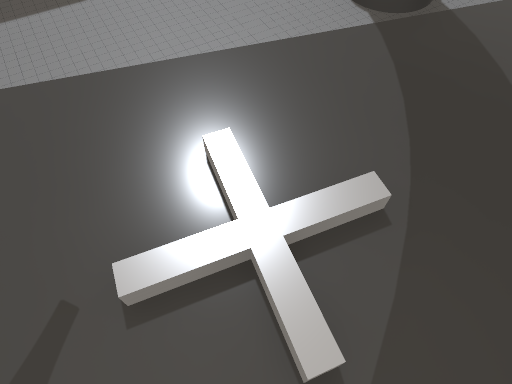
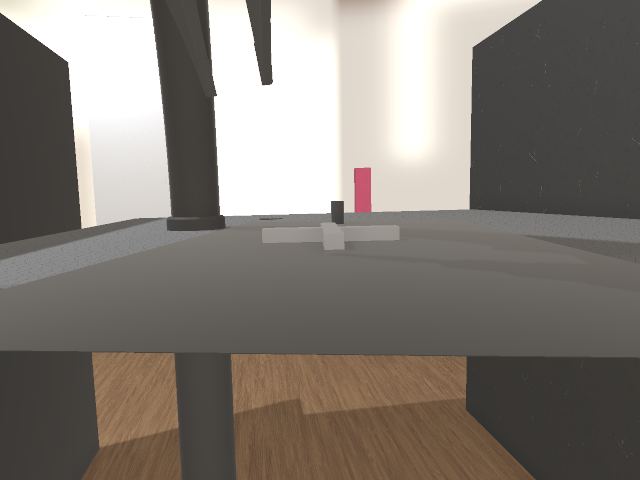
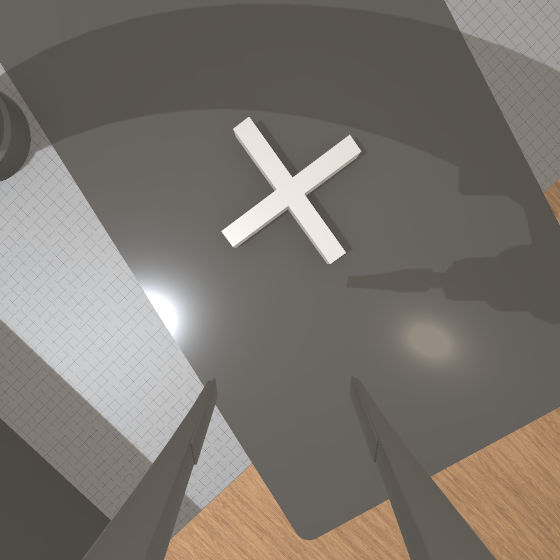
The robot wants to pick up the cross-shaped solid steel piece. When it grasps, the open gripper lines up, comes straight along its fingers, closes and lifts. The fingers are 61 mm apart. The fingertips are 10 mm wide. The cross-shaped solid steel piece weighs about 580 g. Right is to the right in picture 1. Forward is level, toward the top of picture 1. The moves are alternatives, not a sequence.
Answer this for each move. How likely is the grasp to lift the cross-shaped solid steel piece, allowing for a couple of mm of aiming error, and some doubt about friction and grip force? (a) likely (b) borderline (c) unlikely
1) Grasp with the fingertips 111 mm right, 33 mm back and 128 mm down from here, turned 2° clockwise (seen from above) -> b
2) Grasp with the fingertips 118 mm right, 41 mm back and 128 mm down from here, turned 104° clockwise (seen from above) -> a
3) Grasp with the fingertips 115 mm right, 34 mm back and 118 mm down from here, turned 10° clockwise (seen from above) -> c
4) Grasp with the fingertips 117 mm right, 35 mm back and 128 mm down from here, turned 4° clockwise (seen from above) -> a
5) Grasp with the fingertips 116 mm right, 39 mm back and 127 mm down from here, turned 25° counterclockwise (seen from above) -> c
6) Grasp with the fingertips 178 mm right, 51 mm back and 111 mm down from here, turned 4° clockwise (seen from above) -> c
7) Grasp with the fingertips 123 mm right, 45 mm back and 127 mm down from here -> a
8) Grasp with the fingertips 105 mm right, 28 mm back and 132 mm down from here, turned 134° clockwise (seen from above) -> c
